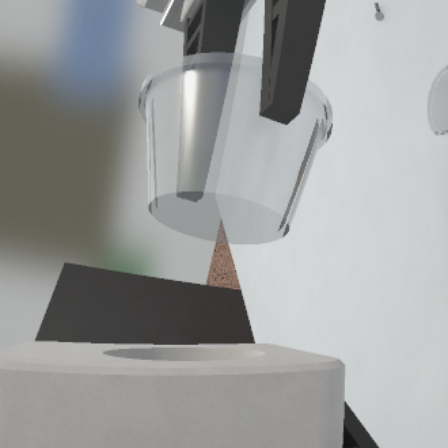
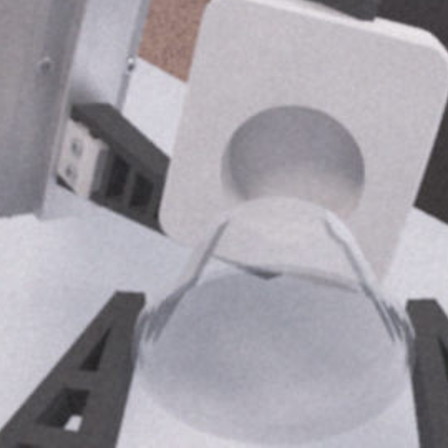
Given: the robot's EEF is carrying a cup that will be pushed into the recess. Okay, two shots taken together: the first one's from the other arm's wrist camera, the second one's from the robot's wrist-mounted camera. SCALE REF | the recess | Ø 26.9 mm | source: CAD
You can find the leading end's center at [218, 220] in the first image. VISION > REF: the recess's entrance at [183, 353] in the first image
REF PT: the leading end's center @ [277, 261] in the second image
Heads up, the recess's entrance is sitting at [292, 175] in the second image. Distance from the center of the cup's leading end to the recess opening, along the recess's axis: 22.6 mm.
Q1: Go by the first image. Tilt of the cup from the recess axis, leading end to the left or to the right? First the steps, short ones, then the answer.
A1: Leading end at [218, 220]
20 mm back along its center line: [234, 121]
If it were straight, that would be at [215, 112]
The difference has a component of 19.2 px to the right
At about 5.36 px/mm, that's 19.2 / 5.36 = 3.6 mm
Its tail end leans asin(3.6 / 20) = 10° that way, so its leading end points to the left
Answer: Left

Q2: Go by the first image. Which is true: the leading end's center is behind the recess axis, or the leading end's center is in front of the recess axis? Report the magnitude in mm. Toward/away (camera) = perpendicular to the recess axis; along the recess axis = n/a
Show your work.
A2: The first image: leading end at [218, 220], recess at [183, 353]
The second image: leading end at [277, 261], recess at [292, 175]
Let g be the gap along the axis, d the offset away from the first image's camera, and s the offset to the right in the first image
s ≈ 5.7 mm
In the first image it looks 22.7 mm out along the axis: 1.0 g + 0.08 d = 22.7
In the second image it looks 1.3 mm across the axis (right is positive): 0.99 d - 0.14 s = 1.3
Solving: g = 22.5 mm, d = 2.1 mm
Answer: Behind, 2.1 mm

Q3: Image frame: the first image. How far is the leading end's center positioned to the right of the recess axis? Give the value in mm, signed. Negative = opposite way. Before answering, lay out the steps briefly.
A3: Leading end at [218, 220], recess at [183, 353]
Gap along the axis ≈ 22.6 mm
Pushed straight in, it lands at [218, 352]
Its miss has a component of 34.2 px to the right
Scale that way ≈ 5.99 px/mm
Offset = 34.2 / 5.99 = 5.7 mm
Answer: 5.7

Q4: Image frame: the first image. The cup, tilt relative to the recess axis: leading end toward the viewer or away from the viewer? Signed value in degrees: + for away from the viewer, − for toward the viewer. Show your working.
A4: If it were straight, the cup would be seen about 99° from end-on
It's seen about 109° from end-on
Its tail end leans 109 - 99 = 10° away from the viewer, so its leading end points toward the viewer
Answer: -10
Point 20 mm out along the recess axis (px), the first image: [185, 234]
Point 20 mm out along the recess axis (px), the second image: [280, 219]
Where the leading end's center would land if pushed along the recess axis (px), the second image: [291, 206]

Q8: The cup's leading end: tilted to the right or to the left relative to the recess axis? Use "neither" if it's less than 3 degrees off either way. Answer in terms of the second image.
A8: Left
